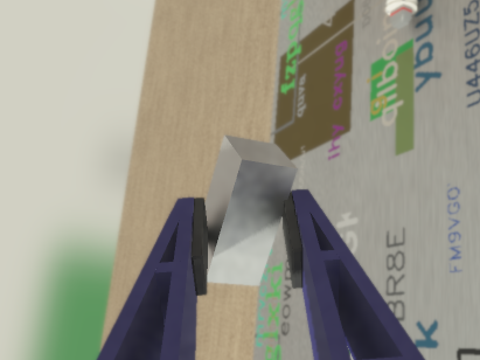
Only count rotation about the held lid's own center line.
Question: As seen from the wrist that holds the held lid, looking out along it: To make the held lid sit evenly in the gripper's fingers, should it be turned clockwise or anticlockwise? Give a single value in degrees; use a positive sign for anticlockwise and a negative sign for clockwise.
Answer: 20
